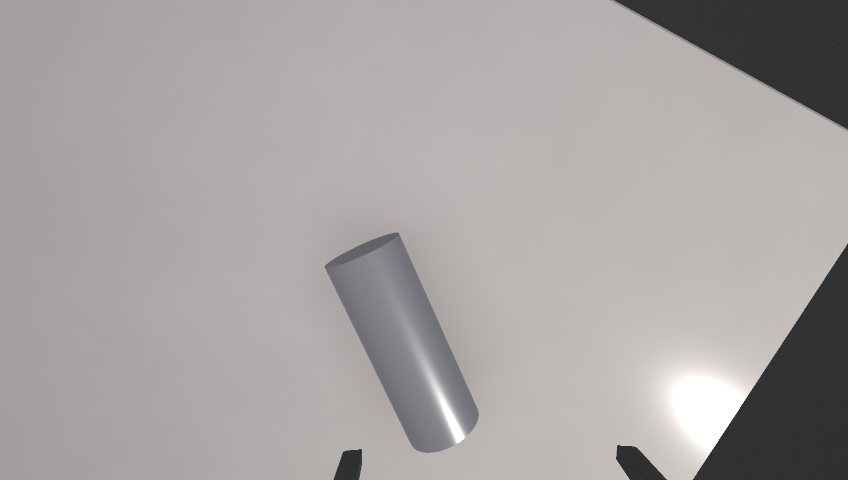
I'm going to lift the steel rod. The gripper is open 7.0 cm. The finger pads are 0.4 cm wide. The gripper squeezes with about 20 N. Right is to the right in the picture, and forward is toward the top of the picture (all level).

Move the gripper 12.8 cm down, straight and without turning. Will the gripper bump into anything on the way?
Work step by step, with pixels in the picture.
Path of the gripper's tip: [489, 453] to [451, 303]
Height above the table: 13.2 cm to 0.5 cm
After 9.2 cm, a finger hits the steel rod at [384, 324].
Answer: Yes

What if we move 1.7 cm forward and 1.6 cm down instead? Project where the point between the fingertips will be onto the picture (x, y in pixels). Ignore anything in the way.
[481, 368]

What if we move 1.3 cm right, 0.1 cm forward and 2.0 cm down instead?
[521, 408]

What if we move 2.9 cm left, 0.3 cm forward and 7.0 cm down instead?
[394, 341]

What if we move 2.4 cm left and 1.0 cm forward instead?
[400, 420]

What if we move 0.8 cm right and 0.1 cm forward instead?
[519, 449]

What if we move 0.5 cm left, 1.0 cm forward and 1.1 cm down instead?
[467, 399]

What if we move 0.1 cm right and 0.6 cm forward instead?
[494, 434]
